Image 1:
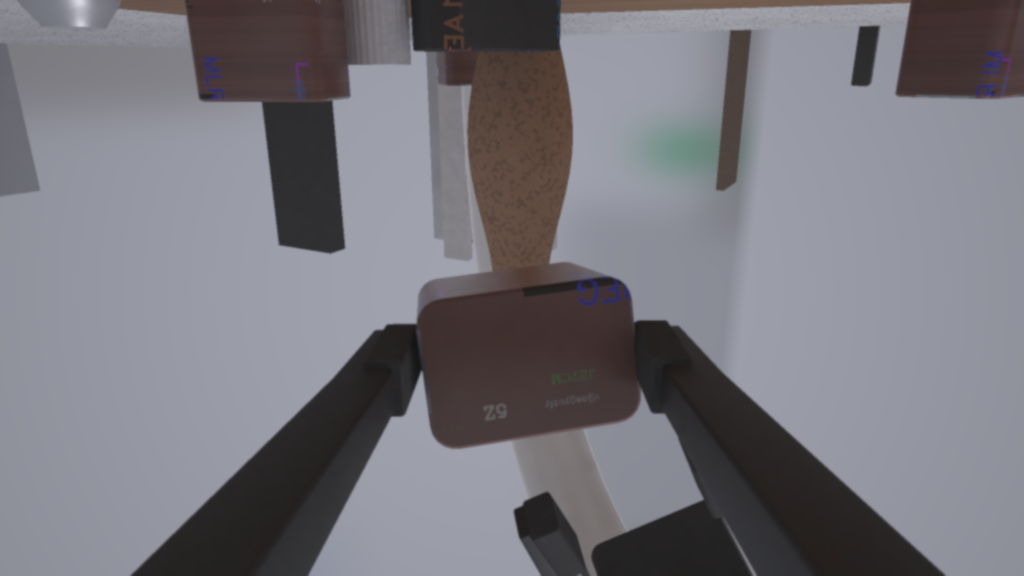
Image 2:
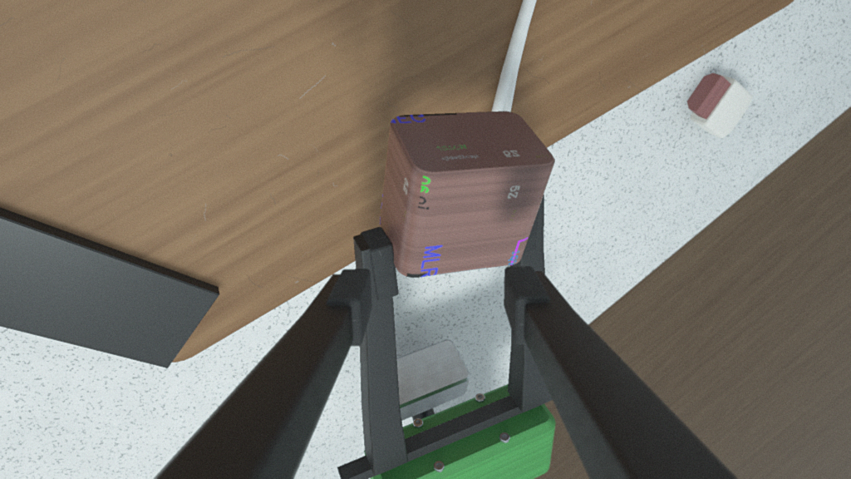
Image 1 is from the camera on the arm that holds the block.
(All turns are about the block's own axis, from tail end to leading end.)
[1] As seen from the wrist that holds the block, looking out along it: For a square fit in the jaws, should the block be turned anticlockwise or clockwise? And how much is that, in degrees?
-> Clockwise, 6°

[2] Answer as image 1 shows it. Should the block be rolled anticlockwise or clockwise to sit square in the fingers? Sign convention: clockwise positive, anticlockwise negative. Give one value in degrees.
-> 6

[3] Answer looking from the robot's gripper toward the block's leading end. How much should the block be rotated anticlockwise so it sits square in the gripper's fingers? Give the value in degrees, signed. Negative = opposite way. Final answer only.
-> -6
